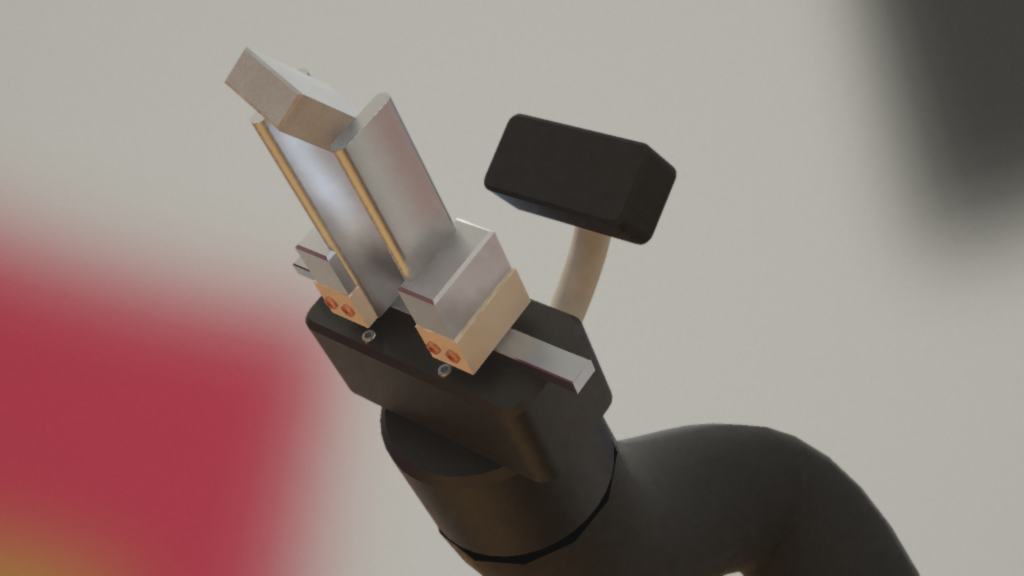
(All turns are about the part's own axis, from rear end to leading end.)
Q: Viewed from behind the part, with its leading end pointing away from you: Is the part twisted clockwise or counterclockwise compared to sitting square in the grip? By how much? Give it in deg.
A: counterclockwise, 16.6°
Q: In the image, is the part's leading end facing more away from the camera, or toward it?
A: toward
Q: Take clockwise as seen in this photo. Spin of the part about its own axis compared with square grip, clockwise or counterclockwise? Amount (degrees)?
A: clockwise, 16.6°
